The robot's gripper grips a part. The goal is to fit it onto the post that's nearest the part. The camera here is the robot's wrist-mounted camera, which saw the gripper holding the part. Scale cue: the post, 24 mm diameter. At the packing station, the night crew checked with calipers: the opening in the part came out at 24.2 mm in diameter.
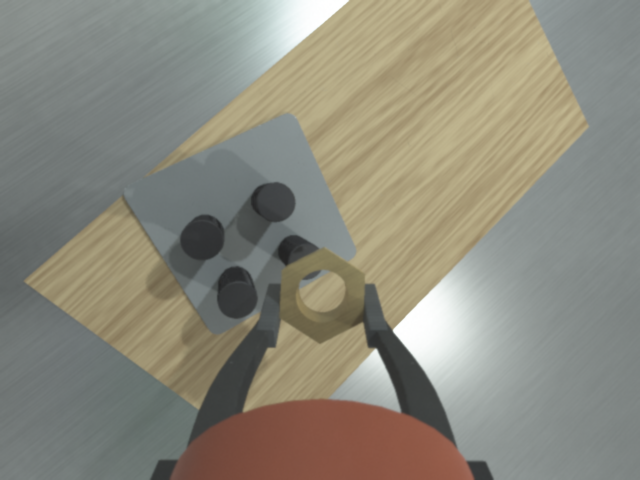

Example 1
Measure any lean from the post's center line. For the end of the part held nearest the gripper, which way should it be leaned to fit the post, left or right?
right

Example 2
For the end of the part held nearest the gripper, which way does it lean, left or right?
left

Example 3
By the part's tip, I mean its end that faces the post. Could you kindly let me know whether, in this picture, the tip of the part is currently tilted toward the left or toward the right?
The tip is tilted toward the right.

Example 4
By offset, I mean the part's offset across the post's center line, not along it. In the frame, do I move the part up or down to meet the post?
up

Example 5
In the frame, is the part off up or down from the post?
down

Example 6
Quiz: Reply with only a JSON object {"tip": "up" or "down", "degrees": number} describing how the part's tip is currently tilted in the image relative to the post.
{"tip": "down", "degrees": 8}

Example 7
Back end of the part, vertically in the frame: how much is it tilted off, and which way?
8°, up

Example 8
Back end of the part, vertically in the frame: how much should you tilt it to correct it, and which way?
8°, down
